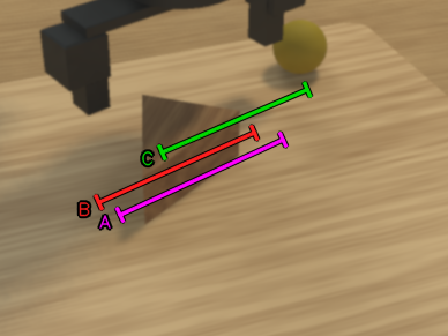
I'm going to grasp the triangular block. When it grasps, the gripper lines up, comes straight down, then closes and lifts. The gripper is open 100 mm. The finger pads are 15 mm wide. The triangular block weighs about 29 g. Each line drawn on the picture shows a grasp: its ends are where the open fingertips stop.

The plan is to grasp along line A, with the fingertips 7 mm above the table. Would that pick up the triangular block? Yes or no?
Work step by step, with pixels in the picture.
Open fingertips: (120, 214) and (282, 139)
Way in: clear.
The fingers overlap it by 21 mm from their tips.
Width at the pads: 24 mm
Once gripped, the pads press on it about 20° from head-on.
Weight: about 29 g
Center of mass: (176, 148), 22 mm horizontally from the middle of where it's gripped
The pads can hold that.
Answer: Yes
